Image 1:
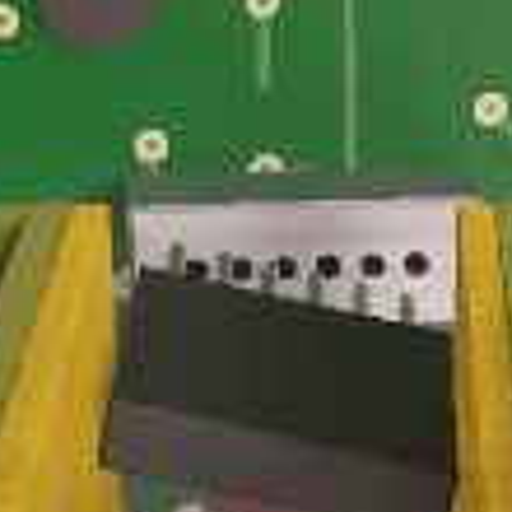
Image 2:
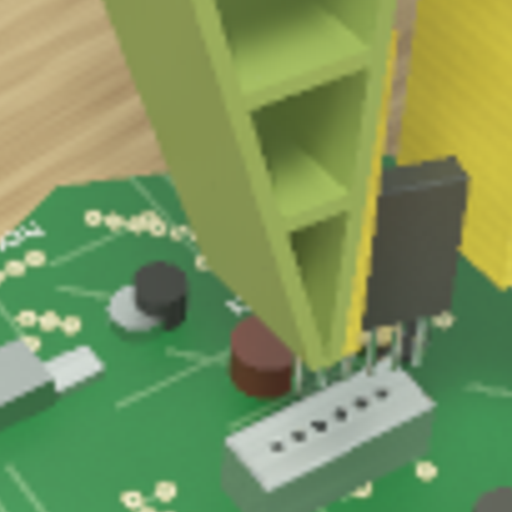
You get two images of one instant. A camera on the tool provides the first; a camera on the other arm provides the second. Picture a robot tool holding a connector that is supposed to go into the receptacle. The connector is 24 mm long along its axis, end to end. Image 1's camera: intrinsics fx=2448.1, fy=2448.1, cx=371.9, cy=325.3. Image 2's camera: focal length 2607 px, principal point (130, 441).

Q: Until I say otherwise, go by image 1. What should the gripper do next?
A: Swing the connector's back end 6.9° to the right and 4.7° nearer to the camera, pivoting on its tip. Twist it 13.3° anticlockwise, as seen from its back end. Move the connector 0.8 mm to the right and 2.0 mm further from the camera. Then guide it straight in.
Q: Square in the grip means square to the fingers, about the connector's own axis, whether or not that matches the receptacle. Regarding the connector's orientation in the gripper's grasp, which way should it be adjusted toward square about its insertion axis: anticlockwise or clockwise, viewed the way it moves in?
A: Anticlockwise
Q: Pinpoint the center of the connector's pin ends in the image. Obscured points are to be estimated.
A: (293, 275)
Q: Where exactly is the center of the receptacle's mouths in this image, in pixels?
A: (306, 268)
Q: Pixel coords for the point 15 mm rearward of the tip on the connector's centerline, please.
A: (284, 389)
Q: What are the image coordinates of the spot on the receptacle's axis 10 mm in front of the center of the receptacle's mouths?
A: (319, 317)
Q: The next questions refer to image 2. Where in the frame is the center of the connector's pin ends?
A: (356, 376)
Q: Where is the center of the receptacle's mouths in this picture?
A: (330, 419)
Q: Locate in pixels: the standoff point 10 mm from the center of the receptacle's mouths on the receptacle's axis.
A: (337, 355)
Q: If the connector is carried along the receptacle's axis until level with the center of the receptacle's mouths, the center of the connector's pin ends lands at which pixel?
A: (350, 425)
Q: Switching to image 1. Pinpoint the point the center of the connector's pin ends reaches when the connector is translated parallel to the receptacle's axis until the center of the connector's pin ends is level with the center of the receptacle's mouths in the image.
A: (284, 239)
